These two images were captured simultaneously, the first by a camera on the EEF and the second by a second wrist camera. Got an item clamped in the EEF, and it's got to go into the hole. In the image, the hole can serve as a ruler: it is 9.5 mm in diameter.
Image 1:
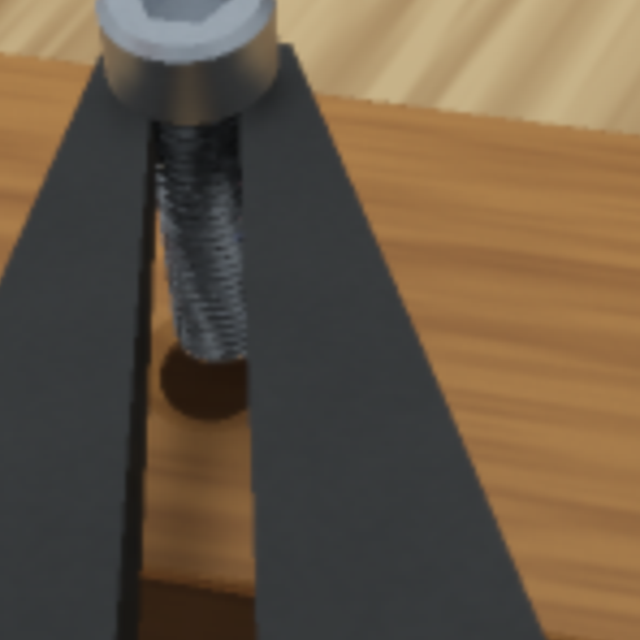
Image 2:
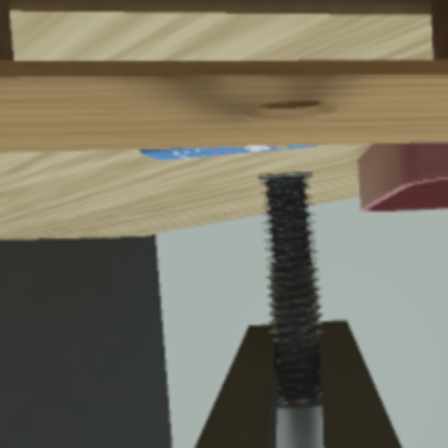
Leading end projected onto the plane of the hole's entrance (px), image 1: x=226, y=379
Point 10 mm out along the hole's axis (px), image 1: x=204, y=307
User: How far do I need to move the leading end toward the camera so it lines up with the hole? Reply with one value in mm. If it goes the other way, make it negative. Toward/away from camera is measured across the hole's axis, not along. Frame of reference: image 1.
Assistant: -1.3
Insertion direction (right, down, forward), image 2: [-0.06, -0.99, -0.10]
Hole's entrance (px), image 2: x=291, y=110
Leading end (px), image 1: x=221, y=326
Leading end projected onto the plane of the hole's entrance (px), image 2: x=281, y=109
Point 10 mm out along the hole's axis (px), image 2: x=295, y=183
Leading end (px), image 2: x=285, y=173
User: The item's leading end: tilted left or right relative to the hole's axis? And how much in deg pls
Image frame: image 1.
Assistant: 0°
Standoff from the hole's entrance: 8.7 mm
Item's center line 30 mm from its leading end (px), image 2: x=300, y=386
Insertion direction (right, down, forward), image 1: [0.04, 0.61, 0.79]
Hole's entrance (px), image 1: x=211, y=368
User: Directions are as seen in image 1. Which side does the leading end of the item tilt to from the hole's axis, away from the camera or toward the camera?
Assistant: Toward
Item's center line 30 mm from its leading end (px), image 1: x=194, y=79
